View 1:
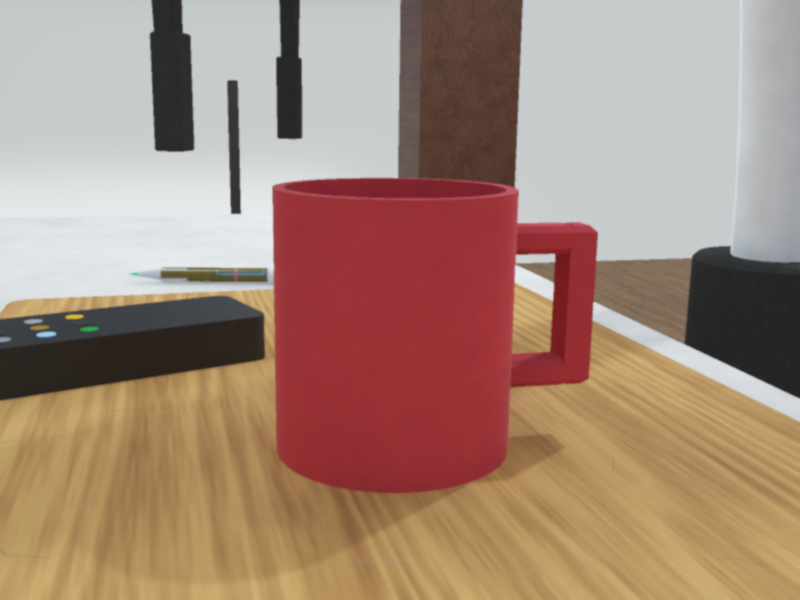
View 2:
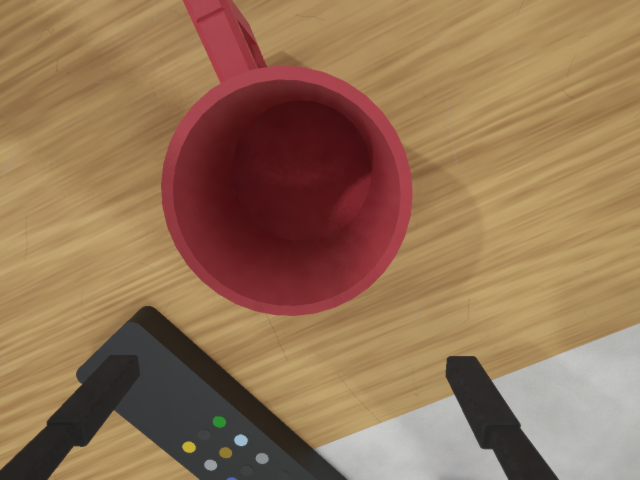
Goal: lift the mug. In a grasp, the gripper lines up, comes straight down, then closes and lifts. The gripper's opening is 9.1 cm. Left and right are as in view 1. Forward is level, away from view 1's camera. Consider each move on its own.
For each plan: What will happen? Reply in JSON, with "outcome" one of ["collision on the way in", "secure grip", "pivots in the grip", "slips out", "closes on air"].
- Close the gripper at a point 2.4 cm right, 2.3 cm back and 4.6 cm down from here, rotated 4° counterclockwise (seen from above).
{"outcome": "collision on the way in"}
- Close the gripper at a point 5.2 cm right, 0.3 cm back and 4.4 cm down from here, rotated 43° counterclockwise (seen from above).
{"outcome": "secure grip"}
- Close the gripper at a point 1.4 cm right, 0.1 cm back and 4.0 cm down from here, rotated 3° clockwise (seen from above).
{"outcome": "slips out"}
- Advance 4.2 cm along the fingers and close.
{"outcome": "closes on air"}
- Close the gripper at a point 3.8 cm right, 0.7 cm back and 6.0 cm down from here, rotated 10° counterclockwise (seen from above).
{"outcome": "secure grip"}
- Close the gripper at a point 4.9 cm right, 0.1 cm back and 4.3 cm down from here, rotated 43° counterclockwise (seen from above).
{"outcome": "secure grip"}
